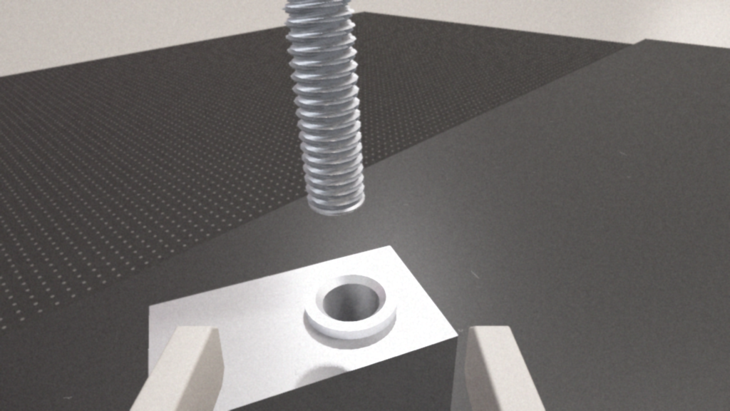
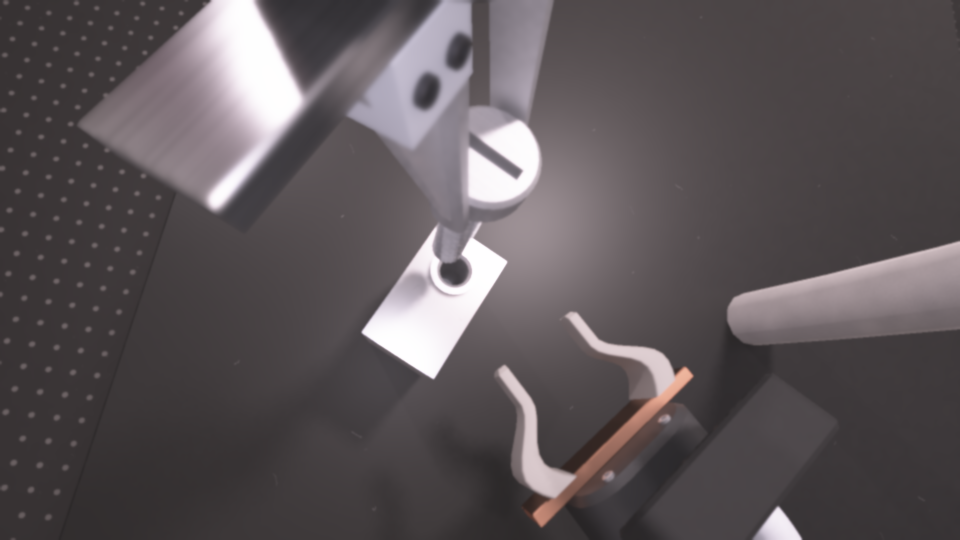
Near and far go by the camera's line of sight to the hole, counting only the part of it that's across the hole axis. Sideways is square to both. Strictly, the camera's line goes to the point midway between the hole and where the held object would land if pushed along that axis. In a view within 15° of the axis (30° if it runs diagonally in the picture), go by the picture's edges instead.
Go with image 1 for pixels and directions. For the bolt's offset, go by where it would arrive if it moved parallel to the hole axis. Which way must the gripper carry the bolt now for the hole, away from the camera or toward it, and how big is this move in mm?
Toward the camera, 9 mm.
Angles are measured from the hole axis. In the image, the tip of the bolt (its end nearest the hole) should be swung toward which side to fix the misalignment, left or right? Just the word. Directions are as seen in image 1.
left
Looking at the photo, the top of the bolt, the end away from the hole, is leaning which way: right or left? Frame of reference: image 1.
left
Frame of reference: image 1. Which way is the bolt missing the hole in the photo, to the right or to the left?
It's missing it to the left.
